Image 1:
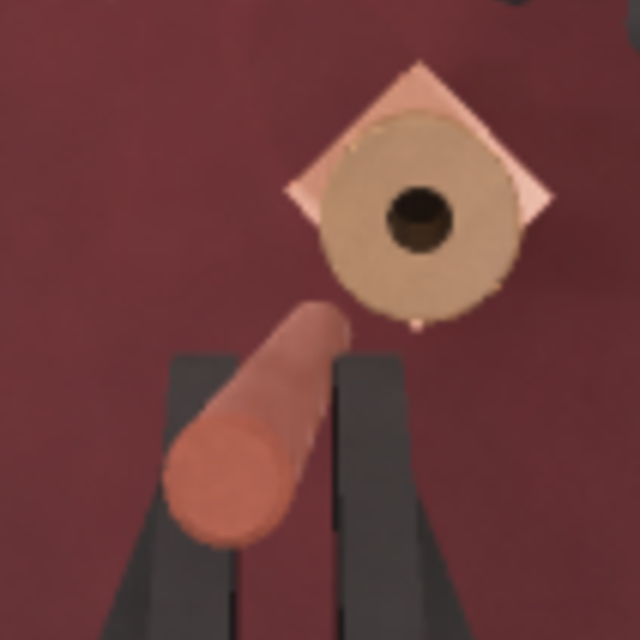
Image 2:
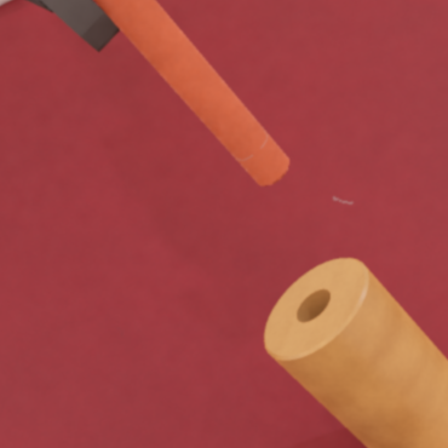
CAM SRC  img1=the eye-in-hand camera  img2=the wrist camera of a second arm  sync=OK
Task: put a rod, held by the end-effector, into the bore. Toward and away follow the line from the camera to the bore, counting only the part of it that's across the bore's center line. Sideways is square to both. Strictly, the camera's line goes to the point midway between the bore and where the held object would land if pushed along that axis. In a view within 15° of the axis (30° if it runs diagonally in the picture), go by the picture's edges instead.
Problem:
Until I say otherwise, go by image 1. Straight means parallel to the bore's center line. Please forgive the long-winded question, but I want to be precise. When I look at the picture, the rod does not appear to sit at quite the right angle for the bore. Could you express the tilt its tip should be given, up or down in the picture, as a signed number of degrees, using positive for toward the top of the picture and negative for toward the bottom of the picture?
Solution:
+4°

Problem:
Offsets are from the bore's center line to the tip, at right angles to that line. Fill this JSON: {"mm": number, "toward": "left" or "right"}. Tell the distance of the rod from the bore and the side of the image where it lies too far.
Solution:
{"mm": 8, "toward": "left"}

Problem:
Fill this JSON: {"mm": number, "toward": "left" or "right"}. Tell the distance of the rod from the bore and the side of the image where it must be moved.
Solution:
{"mm": 8, "toward": "right"}

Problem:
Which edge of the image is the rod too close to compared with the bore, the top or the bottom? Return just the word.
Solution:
bottom

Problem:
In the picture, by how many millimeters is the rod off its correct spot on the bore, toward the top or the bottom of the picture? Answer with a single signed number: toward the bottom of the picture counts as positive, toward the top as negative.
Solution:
+8 mm
